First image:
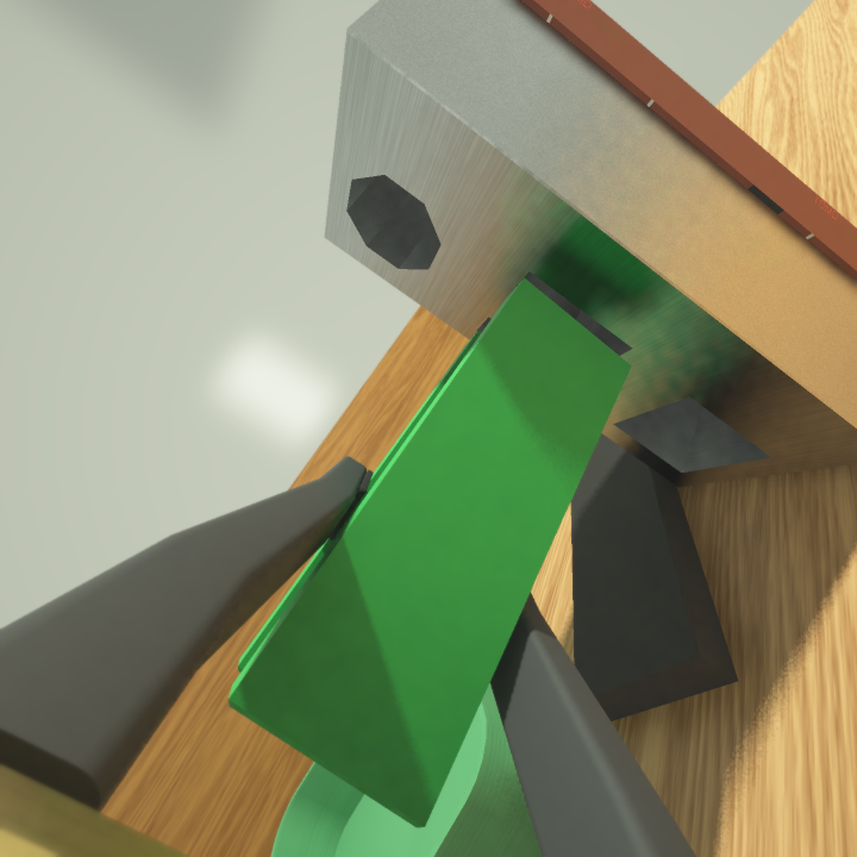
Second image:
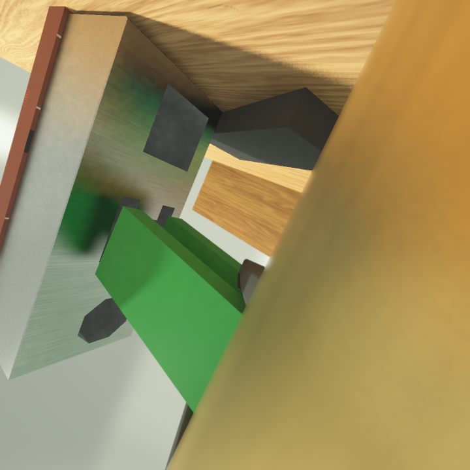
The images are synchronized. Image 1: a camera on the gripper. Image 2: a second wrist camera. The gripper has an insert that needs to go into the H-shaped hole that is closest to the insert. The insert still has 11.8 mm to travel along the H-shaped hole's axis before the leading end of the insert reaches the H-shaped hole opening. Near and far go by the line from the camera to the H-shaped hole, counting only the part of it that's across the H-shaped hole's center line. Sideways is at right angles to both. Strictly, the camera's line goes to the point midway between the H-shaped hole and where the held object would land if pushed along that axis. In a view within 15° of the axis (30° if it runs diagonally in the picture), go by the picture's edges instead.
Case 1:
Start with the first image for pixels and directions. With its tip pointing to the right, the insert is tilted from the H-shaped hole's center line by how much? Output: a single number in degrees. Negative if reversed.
2

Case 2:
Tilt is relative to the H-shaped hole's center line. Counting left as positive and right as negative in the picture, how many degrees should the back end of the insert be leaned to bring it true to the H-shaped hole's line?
-2°

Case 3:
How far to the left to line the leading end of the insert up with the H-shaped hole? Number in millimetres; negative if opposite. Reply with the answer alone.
0.4

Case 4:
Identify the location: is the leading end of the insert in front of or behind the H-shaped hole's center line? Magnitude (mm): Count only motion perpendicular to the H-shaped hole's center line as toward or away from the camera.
7.5 mm in front

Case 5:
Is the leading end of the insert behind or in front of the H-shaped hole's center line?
in front

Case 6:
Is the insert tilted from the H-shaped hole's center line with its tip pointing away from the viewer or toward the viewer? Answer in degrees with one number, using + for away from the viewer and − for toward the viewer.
6

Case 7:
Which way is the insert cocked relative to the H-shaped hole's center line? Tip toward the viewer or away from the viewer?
away

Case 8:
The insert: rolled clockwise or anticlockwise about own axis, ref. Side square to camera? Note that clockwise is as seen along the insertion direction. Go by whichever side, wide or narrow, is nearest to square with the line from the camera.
clockwise

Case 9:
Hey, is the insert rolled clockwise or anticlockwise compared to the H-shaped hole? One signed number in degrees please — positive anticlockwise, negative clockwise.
0
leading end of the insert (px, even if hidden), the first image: [540, 352]
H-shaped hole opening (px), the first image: [546, 338]
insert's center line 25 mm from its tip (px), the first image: [506, 408]
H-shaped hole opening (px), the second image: [140, 232]
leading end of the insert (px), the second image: [141, 243]
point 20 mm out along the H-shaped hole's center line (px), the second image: [161, 247]
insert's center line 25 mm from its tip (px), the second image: [165, 267]
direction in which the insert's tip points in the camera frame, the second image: [-0.71, -0.49, 0.51]
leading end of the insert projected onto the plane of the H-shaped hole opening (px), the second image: [129, 234]
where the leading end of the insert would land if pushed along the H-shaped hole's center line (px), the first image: [554, 326]
